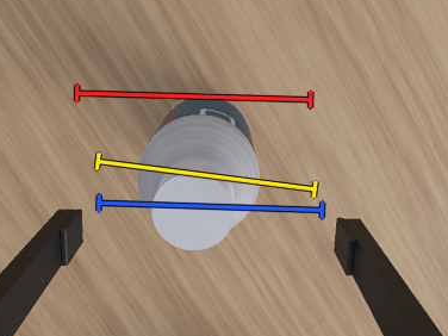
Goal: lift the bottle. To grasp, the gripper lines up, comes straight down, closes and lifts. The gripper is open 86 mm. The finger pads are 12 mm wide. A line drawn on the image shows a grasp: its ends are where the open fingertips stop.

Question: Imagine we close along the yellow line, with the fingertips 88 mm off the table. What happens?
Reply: It's held firmly, and lifts cleanly.
